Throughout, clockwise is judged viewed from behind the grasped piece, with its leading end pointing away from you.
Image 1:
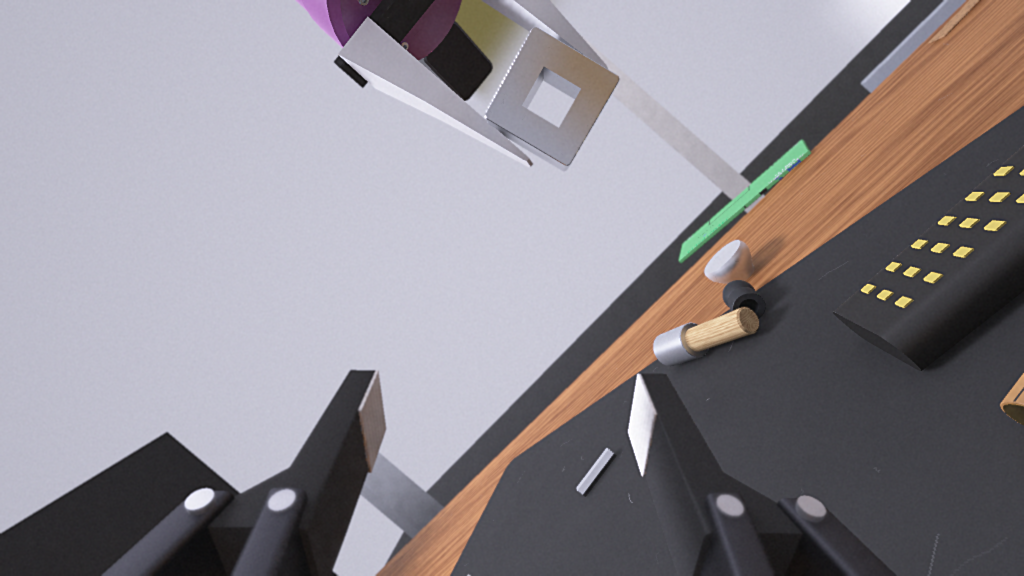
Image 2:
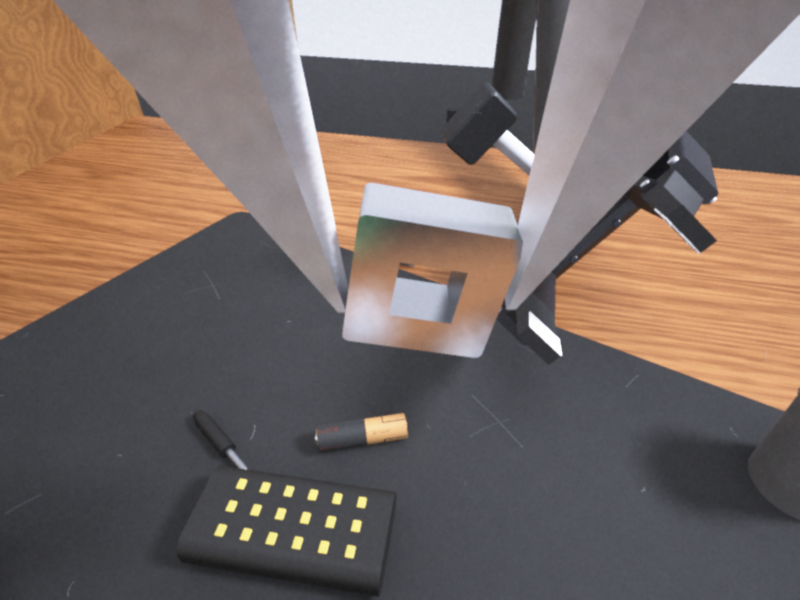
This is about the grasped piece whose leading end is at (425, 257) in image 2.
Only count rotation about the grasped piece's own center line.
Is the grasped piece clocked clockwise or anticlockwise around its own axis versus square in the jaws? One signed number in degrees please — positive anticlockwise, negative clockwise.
-12
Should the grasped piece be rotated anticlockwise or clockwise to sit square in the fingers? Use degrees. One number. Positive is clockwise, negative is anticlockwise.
-12
